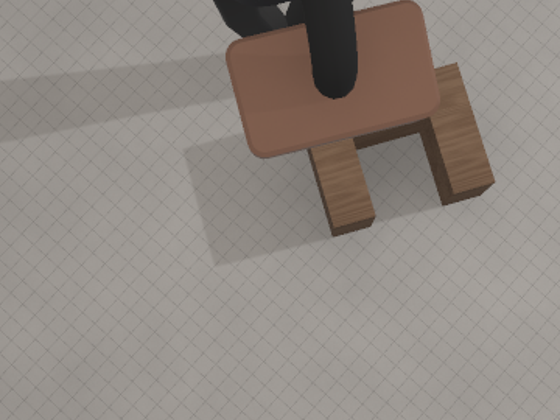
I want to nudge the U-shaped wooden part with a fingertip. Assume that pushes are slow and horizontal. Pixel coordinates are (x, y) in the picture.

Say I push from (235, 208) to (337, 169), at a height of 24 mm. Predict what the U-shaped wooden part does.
It slides along with almost no turn.
